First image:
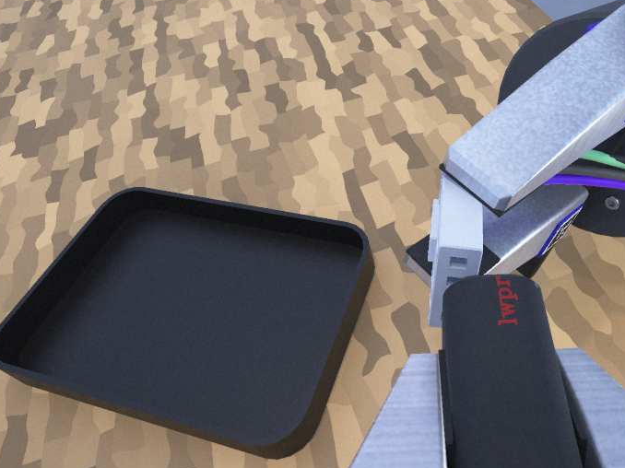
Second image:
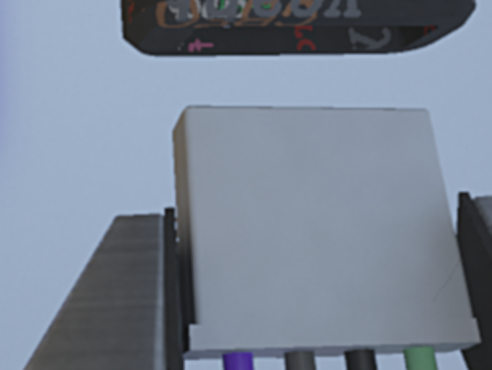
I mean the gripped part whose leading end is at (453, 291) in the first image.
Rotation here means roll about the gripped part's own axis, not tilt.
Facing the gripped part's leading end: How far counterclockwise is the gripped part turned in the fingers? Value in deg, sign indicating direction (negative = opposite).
+11.4
